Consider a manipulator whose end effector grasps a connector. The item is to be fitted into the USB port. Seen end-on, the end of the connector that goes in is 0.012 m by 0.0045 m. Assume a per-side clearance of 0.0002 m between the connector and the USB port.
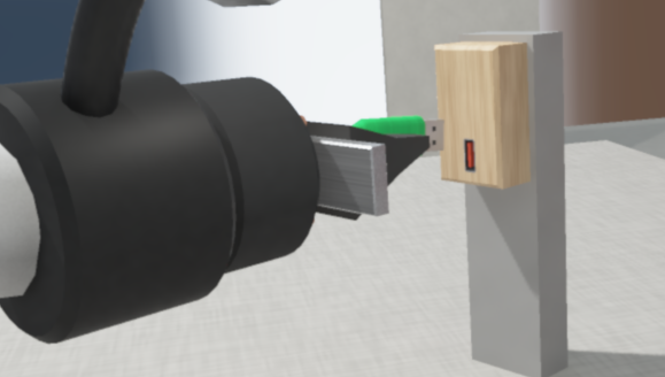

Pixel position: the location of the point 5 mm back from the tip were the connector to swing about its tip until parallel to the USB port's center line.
[431, 136]
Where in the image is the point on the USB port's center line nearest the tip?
[448, 160]
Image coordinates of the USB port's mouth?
[469, 155]
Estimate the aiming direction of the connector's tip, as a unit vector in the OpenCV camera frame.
[0.69, -0.11, 0.72]
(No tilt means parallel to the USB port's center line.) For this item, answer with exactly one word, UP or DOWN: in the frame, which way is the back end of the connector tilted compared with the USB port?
UP
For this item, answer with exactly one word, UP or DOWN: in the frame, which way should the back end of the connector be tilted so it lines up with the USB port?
DOWN
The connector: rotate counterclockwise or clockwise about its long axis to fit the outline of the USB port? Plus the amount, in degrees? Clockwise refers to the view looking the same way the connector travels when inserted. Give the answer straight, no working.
0 deg
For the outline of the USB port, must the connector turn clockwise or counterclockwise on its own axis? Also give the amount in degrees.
0 deg
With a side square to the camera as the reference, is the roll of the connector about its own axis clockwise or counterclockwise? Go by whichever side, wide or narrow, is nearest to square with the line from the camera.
clockwise
